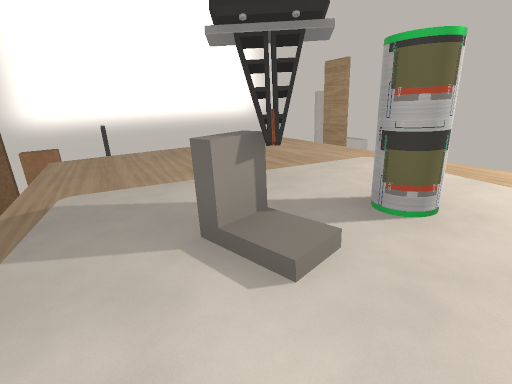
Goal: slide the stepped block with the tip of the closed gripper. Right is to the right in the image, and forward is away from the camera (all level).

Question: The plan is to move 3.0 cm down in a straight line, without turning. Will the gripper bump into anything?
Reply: Yes.
